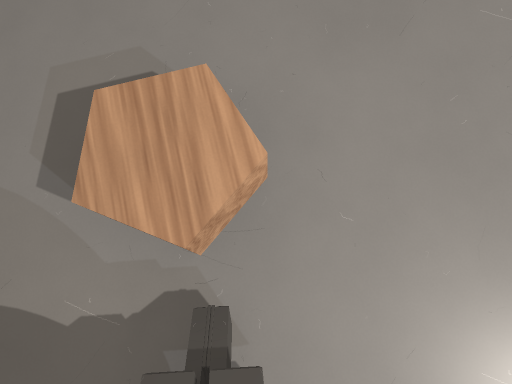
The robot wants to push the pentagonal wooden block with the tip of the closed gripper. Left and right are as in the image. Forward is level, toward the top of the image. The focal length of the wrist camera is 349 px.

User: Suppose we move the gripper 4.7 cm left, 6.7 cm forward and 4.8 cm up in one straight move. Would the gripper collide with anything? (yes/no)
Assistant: yes

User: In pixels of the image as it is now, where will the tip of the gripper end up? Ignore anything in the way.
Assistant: [34, 81]

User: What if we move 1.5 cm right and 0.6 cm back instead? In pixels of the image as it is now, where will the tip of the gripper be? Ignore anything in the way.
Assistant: [253, 331]
